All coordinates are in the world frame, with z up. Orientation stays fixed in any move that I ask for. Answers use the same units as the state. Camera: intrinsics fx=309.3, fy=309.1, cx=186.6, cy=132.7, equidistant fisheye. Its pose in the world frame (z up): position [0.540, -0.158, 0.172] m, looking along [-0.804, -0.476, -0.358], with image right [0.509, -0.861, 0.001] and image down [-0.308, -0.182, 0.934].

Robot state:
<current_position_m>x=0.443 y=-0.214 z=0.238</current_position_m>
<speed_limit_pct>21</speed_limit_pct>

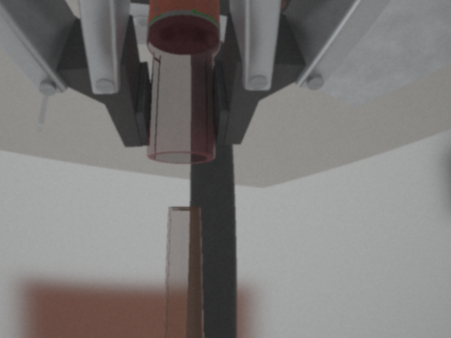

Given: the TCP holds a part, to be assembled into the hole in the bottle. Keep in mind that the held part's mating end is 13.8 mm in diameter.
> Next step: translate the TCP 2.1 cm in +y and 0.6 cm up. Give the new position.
x=0.443 y=-0.193 z=0.244
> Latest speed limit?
21%
